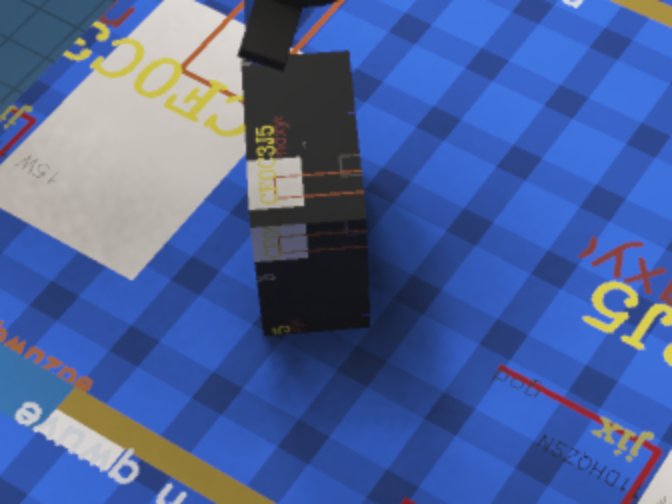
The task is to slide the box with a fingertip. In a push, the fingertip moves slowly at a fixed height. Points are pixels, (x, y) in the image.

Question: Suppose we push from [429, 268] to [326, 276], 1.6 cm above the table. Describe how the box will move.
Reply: It slides, and turns clockwise by about 20° (seen from above).

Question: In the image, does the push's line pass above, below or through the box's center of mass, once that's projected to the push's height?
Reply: Below it

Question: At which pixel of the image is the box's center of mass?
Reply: [306, 193]

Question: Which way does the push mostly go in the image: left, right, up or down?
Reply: left
